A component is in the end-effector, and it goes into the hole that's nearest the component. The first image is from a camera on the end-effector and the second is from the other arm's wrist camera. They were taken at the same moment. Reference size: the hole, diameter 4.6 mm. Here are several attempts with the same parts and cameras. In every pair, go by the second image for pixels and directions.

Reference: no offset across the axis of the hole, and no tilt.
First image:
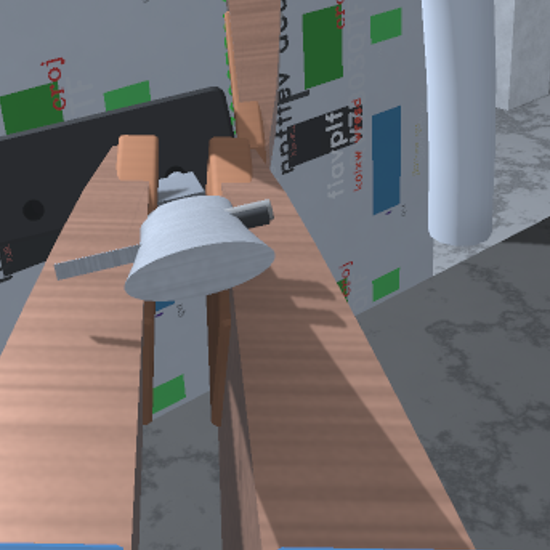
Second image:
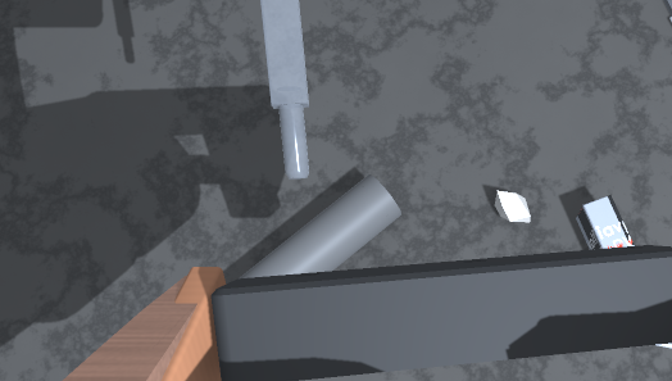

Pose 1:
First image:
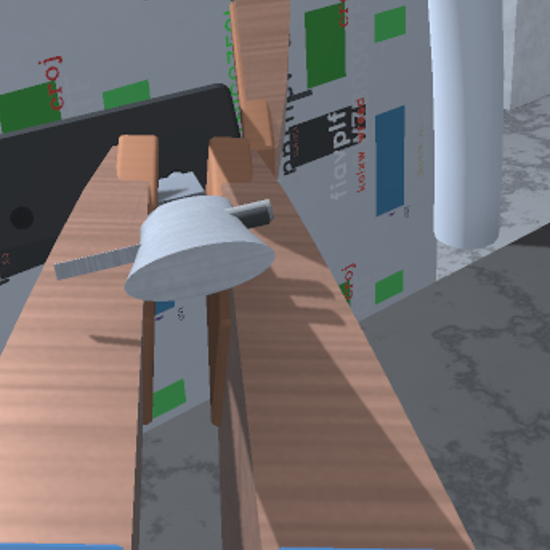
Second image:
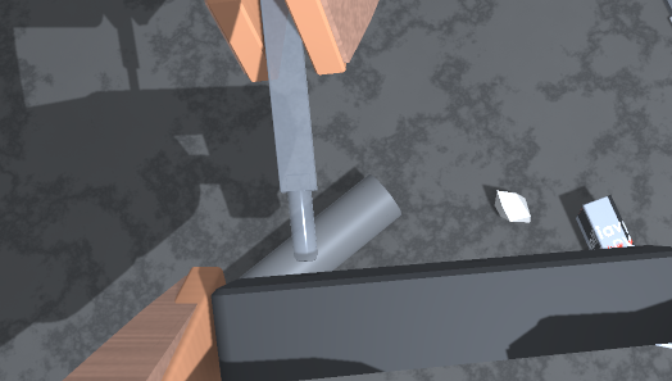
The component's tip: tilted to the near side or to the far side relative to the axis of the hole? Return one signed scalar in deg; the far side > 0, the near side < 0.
0
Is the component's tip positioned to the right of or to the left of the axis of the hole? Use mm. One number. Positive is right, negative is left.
0.0
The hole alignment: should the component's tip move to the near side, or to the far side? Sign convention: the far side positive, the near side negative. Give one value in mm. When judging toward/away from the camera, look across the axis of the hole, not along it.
0.0
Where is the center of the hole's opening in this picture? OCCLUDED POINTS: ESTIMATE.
(307, 274)
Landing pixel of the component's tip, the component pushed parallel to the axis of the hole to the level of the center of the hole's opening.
(307, 274)

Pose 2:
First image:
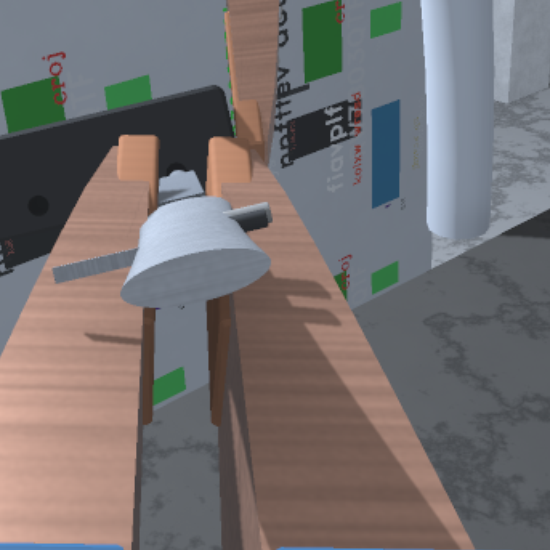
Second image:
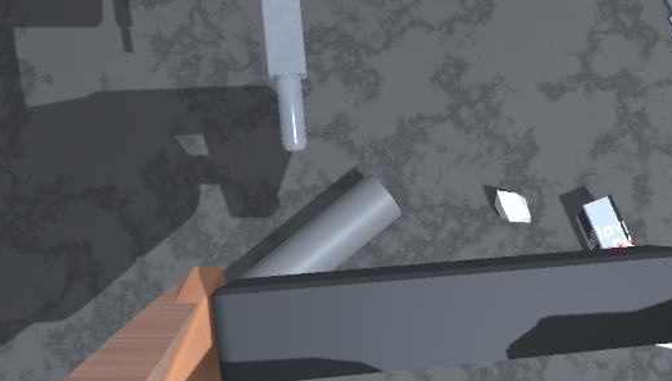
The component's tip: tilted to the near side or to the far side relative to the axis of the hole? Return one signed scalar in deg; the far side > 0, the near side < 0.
0
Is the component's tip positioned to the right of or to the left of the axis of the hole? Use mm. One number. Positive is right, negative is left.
0.0
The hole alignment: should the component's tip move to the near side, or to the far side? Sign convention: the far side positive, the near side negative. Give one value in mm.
0.1
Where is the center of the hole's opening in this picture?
(307, 274)
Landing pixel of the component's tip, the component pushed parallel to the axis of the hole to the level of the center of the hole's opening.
(307, 274)

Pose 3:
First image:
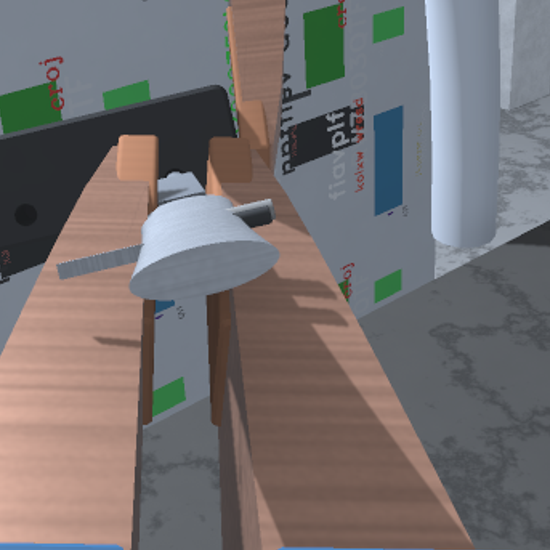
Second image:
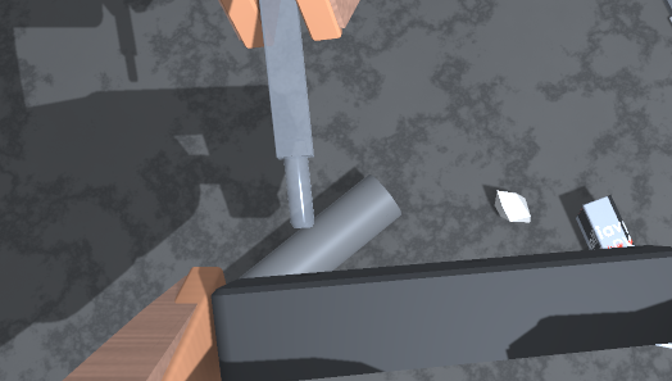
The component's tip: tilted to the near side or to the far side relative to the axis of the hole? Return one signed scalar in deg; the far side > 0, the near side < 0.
0
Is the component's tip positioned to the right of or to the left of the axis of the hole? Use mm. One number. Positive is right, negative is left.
0.0
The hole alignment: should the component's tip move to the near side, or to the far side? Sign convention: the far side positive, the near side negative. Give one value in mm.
0.0
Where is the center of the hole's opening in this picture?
(307, 274)
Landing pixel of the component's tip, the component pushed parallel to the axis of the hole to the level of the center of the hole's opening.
(308, 274)

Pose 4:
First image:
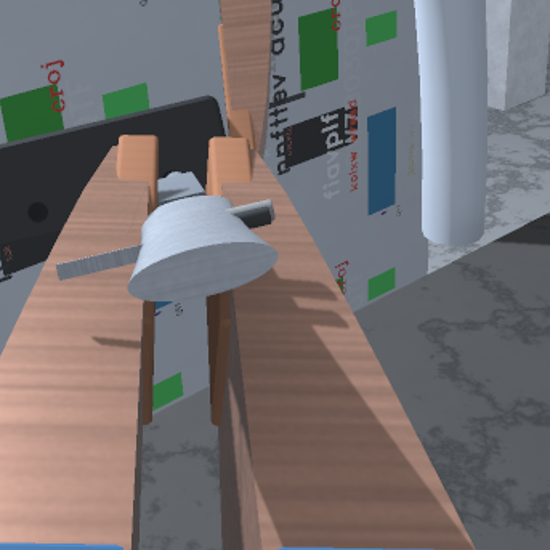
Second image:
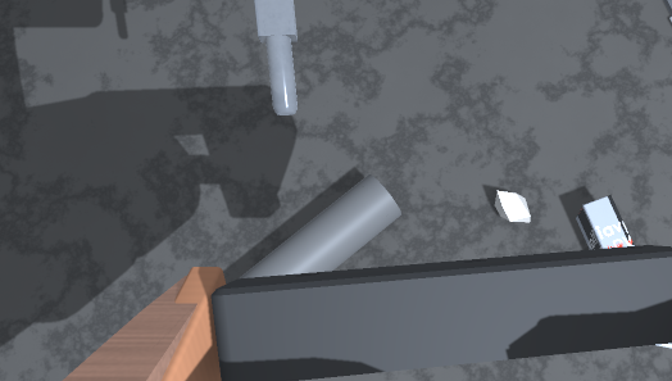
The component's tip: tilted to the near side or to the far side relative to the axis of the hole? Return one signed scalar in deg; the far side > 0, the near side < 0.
0
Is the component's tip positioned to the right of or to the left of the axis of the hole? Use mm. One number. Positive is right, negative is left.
-0.9
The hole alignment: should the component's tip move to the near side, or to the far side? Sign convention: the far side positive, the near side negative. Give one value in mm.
1.5
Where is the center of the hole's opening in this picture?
(307, 274)
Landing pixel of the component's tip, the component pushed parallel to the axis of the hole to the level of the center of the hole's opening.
(302, 275)
